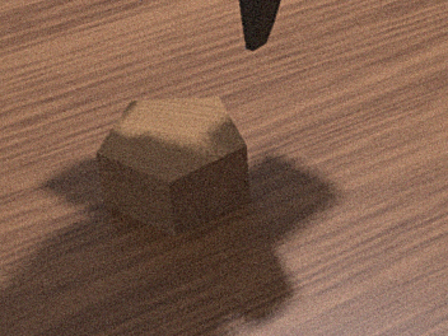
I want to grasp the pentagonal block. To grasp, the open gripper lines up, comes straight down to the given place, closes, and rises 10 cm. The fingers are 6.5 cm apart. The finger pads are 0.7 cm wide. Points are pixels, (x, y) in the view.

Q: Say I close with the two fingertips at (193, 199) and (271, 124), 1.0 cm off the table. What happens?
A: A finger hits the pentagonal block on the way in.
